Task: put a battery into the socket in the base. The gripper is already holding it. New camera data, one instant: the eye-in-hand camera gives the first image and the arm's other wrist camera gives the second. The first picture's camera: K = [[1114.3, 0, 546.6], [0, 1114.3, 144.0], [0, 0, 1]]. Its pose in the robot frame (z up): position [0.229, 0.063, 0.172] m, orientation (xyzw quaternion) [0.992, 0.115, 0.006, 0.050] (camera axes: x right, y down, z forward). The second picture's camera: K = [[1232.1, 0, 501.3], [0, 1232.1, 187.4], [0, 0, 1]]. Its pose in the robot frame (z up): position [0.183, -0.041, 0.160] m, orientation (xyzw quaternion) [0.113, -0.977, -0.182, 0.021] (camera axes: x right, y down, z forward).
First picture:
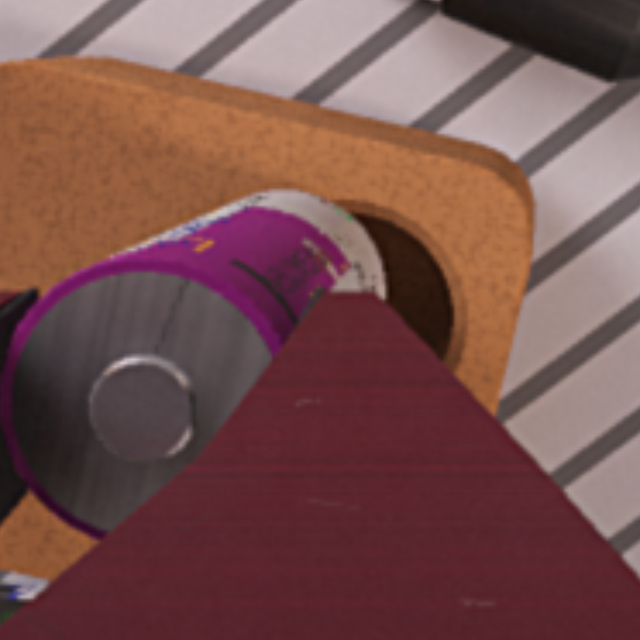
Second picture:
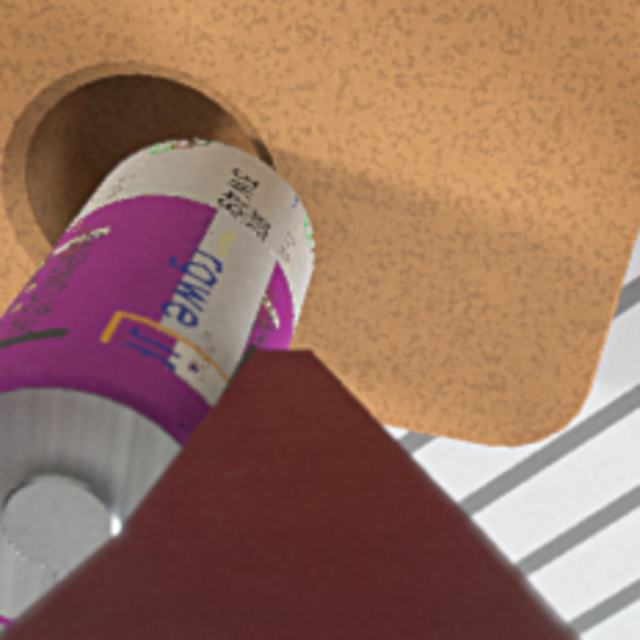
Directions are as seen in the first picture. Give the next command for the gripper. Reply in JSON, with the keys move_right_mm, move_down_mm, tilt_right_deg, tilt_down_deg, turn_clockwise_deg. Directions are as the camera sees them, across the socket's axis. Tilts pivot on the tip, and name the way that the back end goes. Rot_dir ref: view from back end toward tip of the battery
{"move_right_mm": 7.3, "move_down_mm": 4.9, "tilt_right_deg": 0, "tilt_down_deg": 2, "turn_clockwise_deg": 0}

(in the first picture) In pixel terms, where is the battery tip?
(286, 288)

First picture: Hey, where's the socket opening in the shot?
(346, 319)

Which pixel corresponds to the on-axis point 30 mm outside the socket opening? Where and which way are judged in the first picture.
(296, 392)

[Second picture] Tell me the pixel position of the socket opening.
(141, 195)

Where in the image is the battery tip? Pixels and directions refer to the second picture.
(202, 243)

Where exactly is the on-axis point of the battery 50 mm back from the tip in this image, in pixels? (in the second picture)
(63, 516)

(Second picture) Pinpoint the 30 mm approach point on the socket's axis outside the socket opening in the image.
(54, 313)

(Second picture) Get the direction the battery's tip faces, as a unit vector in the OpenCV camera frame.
[-0.01, -0.39, 0.92]

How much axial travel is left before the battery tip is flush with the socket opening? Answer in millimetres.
3 mm

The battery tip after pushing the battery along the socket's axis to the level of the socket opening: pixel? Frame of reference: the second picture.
(207, 234)

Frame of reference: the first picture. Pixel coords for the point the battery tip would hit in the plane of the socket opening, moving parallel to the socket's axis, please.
(291, 284)

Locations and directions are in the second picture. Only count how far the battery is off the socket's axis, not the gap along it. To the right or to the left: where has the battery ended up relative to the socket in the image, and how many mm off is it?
To the right, 7 mm

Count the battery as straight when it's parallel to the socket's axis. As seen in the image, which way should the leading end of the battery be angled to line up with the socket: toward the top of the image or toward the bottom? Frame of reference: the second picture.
bottom

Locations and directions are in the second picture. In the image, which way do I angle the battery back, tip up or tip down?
Tip down
